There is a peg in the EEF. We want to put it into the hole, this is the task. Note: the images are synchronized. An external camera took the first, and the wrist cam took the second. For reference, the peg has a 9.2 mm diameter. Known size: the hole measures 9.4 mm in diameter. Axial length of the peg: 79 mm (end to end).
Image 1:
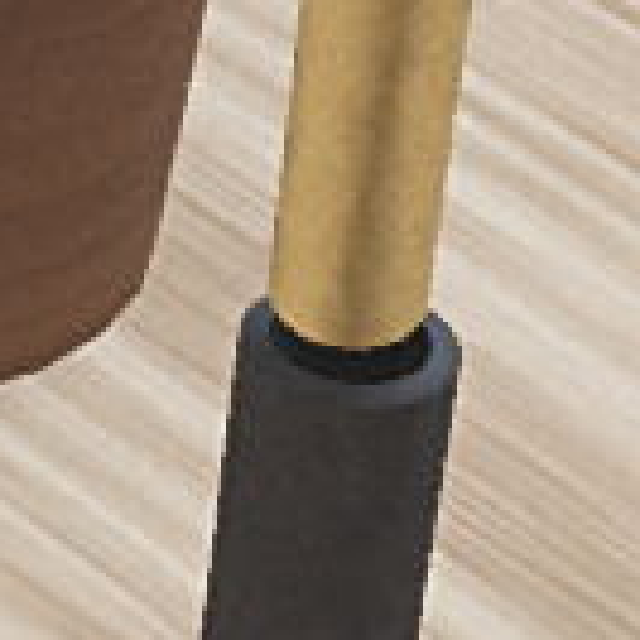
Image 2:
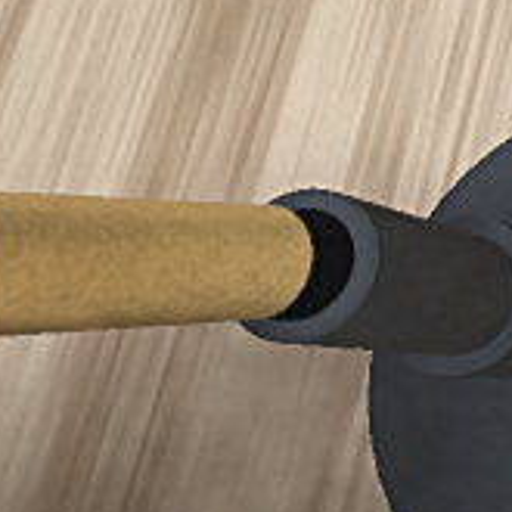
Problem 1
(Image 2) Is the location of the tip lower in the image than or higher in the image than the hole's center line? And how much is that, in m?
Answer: 0.000 m
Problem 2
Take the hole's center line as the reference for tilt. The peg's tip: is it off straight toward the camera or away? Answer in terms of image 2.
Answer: Toward, by 8°.
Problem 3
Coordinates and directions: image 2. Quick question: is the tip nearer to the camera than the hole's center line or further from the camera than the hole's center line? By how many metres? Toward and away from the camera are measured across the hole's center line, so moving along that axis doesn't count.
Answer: 0.001 m further
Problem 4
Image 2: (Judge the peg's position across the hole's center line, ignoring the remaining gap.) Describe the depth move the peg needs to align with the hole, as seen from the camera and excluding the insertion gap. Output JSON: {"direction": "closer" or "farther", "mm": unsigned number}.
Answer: {"direction": "closer", "mm": 1}
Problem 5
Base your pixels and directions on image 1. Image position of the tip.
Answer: (346, 308)
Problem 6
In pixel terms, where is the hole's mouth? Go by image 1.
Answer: (350, 337)
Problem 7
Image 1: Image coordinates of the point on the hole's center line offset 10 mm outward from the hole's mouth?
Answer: (372, 187)
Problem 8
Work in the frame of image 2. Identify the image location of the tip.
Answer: (271, 261)
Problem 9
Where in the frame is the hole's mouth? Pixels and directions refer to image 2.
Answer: (298, 264)
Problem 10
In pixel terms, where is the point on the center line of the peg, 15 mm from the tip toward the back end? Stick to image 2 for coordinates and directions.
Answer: (120, 262)
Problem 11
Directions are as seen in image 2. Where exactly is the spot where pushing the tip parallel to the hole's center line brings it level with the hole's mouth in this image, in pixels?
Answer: (287, 264)
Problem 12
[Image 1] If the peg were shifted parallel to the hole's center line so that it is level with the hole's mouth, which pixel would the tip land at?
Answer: (341, 343)
